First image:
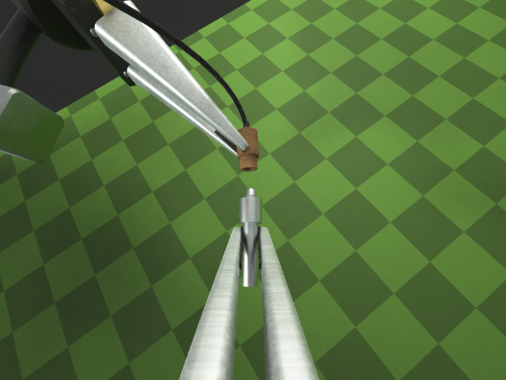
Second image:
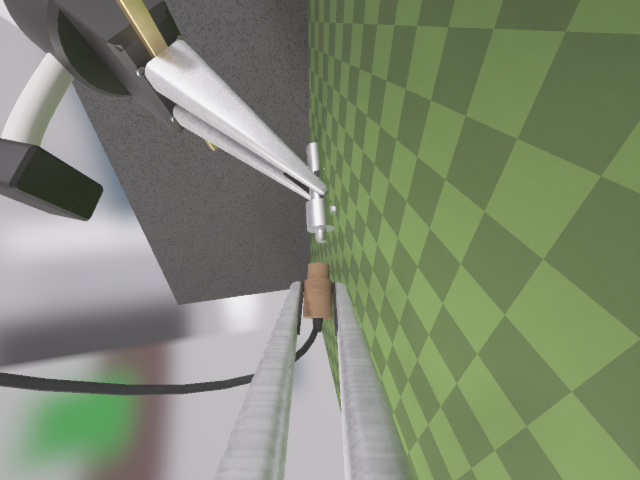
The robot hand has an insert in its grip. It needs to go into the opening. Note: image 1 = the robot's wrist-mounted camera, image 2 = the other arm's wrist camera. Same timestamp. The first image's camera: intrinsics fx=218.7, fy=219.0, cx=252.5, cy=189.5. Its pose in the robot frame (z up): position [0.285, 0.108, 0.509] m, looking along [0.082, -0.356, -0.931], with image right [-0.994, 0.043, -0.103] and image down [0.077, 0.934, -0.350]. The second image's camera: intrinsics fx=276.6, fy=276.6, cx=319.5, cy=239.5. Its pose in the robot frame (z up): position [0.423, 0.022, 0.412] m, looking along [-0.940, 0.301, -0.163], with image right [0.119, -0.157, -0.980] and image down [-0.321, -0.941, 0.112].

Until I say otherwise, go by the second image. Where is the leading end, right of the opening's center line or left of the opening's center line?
Right
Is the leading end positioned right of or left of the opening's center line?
Right
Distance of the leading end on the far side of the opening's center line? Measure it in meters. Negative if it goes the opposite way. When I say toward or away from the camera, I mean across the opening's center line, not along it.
0.000
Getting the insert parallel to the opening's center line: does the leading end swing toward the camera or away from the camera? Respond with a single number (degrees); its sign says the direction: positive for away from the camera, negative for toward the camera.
-3.9
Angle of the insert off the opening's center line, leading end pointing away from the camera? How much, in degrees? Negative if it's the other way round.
+3.9
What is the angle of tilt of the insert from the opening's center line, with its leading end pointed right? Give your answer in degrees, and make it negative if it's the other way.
+5.4
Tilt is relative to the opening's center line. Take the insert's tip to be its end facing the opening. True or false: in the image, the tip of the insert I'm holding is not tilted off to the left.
True
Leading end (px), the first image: [250, 189]
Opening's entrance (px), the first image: [249, 169]
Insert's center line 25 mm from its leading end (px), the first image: [250, 232]
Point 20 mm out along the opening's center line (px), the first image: [251, 202]
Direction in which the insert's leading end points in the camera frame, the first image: [0.01, -0.96, 0.28]
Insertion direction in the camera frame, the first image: [-0.06, -0.98, 0.19]
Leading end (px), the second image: [321, 241]
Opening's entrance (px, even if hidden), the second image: [318, 265]
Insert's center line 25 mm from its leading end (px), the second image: [317, 194]
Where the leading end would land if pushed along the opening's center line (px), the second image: [321, 265]
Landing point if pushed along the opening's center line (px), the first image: [249, 169]
